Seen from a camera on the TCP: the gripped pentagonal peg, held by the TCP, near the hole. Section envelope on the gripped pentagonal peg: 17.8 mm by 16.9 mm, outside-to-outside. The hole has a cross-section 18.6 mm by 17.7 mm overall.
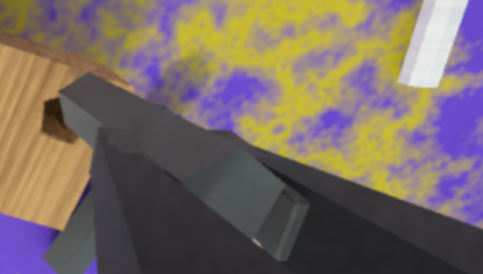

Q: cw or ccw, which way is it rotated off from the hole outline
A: ccw
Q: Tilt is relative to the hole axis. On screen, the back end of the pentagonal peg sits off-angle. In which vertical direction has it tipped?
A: Up
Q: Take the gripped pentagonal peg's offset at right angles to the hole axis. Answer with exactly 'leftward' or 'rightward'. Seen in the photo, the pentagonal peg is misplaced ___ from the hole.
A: rightward
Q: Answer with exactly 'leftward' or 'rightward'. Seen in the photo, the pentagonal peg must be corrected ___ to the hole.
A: leftward
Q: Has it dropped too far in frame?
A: No
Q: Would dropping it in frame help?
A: Yes
